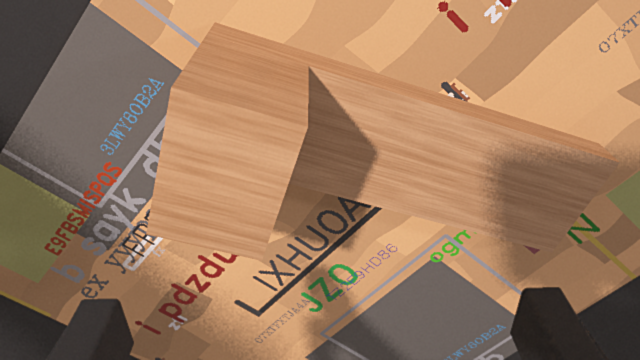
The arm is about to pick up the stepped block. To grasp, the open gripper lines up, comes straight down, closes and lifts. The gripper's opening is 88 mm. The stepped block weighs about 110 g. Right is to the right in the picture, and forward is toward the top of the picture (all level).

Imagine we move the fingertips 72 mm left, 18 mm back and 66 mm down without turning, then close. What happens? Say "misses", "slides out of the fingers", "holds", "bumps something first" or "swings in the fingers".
bumps something first

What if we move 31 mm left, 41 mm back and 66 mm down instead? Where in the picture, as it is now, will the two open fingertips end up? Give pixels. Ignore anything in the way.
(125, 261) and (352, 256)

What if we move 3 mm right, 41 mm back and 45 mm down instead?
(203, 301) and (453, 294)
